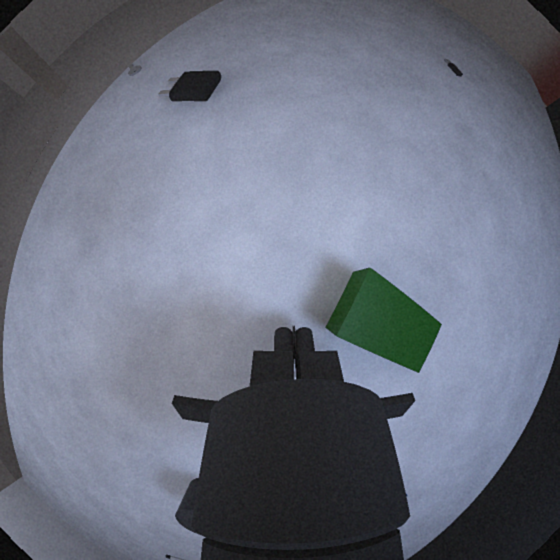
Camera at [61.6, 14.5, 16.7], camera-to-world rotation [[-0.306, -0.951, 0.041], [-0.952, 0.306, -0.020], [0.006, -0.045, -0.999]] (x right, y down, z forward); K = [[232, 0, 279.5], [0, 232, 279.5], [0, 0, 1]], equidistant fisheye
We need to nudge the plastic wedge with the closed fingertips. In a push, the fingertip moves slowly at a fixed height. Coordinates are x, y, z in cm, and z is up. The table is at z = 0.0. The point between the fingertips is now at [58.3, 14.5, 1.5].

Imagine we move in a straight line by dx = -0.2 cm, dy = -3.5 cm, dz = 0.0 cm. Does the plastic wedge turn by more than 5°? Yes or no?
No
